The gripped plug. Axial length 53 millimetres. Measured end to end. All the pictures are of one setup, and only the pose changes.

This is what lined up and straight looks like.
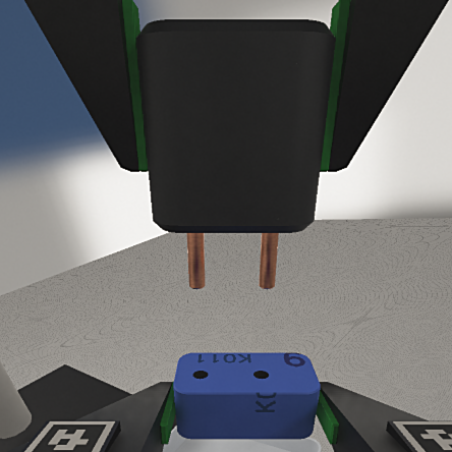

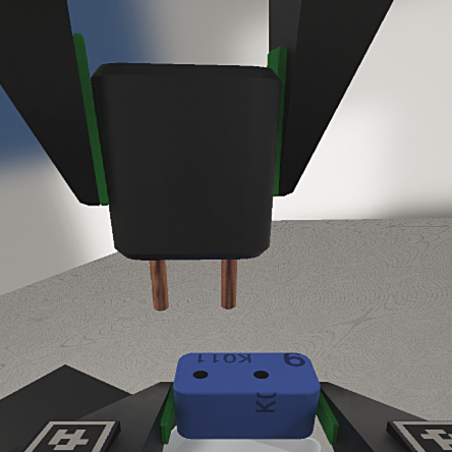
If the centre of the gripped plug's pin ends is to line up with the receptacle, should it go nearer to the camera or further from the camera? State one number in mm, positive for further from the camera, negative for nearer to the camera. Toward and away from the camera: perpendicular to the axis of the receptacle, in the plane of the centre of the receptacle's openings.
-1
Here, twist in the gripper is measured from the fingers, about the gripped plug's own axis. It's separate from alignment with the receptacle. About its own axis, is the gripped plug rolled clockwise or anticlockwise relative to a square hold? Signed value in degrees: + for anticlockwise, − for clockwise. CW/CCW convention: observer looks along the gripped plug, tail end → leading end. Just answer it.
-14
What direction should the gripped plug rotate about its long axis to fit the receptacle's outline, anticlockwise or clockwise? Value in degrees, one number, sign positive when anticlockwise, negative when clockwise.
-4
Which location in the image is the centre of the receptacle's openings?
(230, 374)
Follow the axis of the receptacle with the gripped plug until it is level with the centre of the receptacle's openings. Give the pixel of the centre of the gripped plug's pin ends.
(197, 373)
